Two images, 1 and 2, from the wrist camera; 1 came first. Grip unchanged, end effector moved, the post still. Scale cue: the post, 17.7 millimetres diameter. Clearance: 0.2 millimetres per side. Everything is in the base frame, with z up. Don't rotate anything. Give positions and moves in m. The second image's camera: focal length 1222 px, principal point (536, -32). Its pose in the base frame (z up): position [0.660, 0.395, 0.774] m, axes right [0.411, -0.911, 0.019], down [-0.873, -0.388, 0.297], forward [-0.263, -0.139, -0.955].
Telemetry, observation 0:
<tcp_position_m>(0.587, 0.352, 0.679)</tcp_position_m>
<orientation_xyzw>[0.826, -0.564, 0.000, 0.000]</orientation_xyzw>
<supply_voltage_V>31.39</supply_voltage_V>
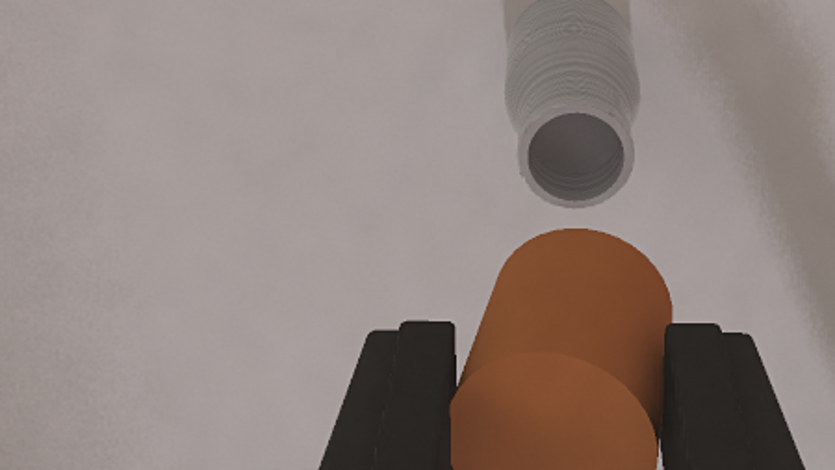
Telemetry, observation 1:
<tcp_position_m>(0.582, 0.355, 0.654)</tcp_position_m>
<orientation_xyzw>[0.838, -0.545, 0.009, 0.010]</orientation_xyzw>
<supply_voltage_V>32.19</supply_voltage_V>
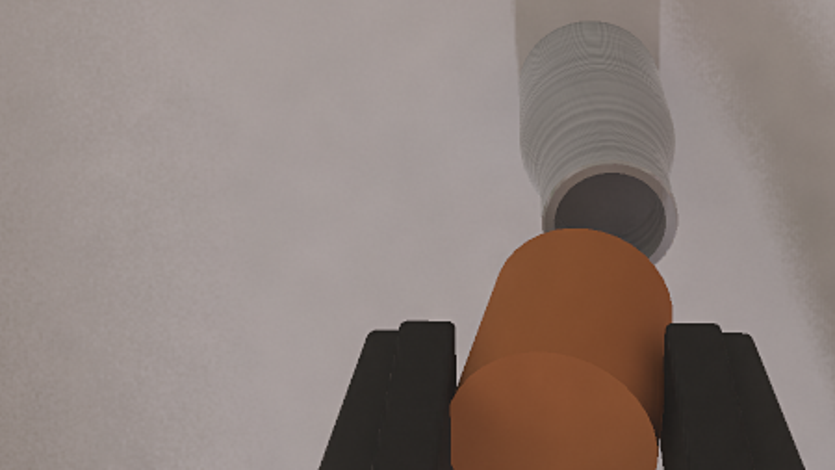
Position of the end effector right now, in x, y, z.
(0.582, 0.355, 0.654)
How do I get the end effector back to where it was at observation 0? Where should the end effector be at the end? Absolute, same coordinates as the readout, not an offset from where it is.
(0.587, 0.352, 0.679)
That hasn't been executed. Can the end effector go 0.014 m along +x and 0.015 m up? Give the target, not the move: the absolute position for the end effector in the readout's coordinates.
(0.596, 0.355, 0.669)
